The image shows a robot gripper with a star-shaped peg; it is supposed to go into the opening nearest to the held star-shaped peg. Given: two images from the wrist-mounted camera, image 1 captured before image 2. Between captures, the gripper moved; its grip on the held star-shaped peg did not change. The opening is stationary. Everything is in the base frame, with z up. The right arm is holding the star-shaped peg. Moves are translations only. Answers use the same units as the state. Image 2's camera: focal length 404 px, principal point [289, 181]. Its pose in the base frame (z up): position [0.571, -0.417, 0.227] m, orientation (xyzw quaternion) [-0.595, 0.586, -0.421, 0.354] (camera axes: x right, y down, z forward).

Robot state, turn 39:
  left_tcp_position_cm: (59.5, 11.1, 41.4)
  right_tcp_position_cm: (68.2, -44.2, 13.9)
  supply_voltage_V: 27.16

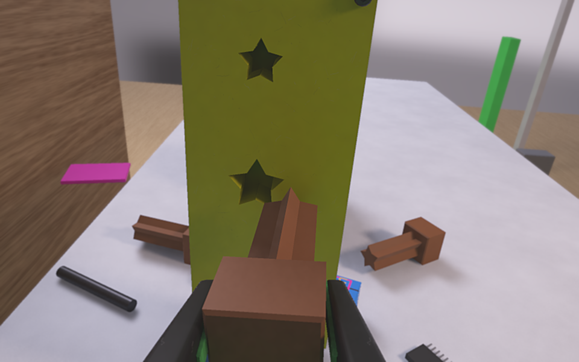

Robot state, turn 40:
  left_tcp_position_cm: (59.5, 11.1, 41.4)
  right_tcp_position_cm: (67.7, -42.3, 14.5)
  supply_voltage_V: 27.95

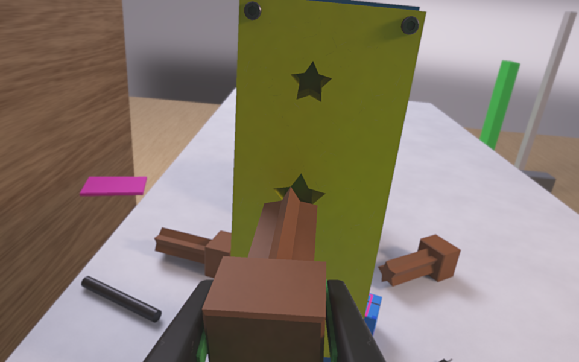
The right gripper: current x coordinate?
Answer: 67.7 cm
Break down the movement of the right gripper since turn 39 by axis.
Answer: (-0.5, 1.9, 0.6)
